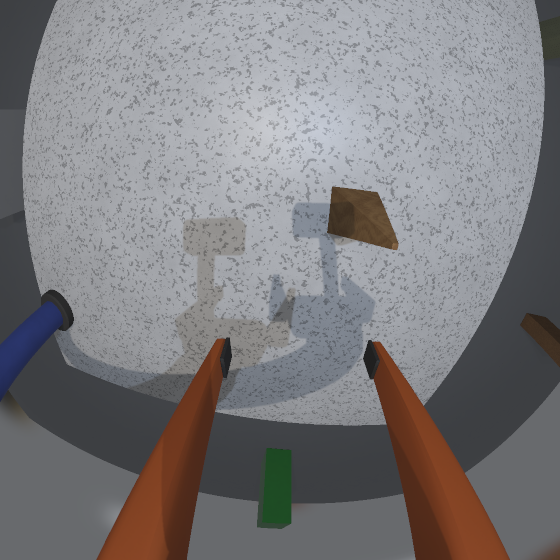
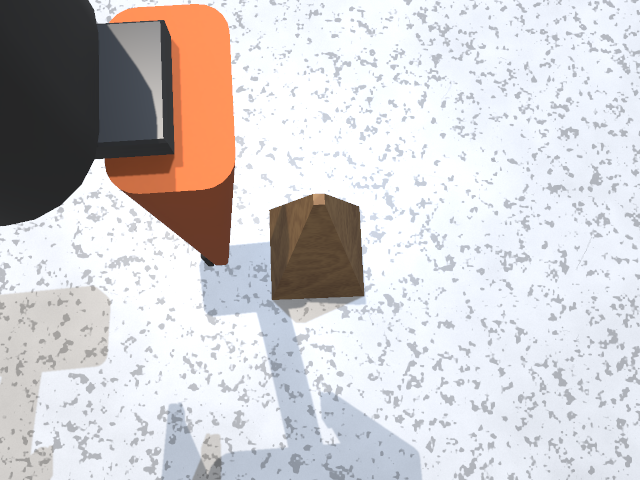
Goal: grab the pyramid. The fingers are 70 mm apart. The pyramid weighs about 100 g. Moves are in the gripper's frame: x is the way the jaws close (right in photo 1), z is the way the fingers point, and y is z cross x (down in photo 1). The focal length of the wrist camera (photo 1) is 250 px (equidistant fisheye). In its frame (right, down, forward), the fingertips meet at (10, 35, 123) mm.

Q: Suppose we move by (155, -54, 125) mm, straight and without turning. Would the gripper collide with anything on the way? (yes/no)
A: yes

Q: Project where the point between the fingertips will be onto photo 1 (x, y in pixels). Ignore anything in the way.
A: (445, 217)

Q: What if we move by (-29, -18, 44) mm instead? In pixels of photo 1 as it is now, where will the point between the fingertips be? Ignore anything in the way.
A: (252, 278)

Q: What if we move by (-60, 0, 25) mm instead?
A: (199, 316)

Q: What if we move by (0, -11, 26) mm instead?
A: (298, 304)

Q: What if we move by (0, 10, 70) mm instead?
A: (294, 297)

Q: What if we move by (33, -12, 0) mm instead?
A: (367, 331)

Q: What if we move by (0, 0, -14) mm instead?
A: (300, 370)

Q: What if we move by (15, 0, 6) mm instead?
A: (327, 342)

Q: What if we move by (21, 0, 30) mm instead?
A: (331, 316)
